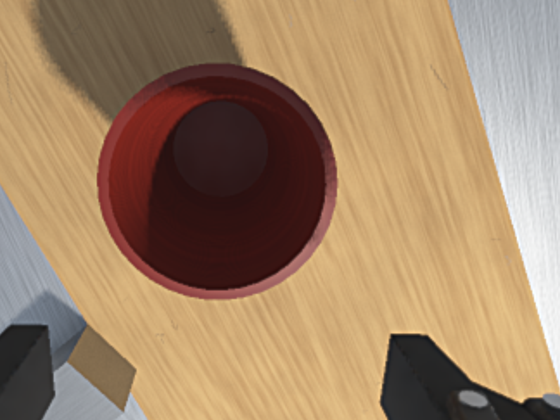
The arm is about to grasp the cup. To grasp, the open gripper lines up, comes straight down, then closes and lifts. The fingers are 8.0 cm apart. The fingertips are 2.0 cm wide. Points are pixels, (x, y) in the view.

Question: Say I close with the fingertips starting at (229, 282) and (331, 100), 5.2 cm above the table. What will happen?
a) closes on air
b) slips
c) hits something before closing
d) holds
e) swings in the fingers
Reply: d
